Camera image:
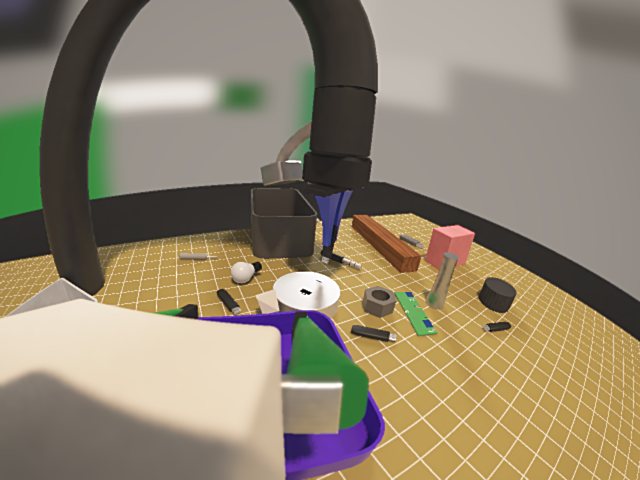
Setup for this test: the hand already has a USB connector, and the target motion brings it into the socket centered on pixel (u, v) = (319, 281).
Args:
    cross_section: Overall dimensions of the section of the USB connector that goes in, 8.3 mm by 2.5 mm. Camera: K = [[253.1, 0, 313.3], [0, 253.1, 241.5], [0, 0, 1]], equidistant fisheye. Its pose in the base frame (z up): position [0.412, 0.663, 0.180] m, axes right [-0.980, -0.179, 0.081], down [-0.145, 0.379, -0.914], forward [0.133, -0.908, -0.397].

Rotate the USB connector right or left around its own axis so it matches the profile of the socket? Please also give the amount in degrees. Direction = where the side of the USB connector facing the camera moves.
Hard to tell from this view: somewhere between 39° left and 19° right. I'd look again from closer, or from another side.
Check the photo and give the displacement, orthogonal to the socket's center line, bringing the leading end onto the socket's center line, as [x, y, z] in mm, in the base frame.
[1.8, 21.3, 0.0]
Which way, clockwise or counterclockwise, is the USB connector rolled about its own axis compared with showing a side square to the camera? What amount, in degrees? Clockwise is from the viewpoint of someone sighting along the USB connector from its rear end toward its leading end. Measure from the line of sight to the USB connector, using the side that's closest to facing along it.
Hard to tell from this view: probably between 34° clockwise and 24° counterclockwise. I'd look again from closer, or from another side.
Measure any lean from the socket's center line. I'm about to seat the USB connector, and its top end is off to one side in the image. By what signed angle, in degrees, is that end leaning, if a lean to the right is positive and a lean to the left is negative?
7°
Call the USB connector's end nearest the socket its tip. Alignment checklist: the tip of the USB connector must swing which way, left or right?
right
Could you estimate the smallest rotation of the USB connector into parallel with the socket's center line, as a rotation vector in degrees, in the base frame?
[-9, 6, 0]
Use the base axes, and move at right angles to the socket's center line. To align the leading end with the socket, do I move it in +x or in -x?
+x
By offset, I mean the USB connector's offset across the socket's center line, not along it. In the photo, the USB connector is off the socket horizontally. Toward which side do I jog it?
The left side
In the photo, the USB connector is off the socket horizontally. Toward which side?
The right side
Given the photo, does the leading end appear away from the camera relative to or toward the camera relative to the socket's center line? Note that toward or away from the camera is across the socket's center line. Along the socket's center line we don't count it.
Away
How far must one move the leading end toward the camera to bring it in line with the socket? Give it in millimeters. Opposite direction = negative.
21.0
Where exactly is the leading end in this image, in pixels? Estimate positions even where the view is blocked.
[324, 262]
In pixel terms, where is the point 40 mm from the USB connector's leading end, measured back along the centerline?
[332, 228]
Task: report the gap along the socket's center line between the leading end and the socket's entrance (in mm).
12.9 mm
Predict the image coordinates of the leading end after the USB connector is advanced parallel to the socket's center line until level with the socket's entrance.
[323, 272]
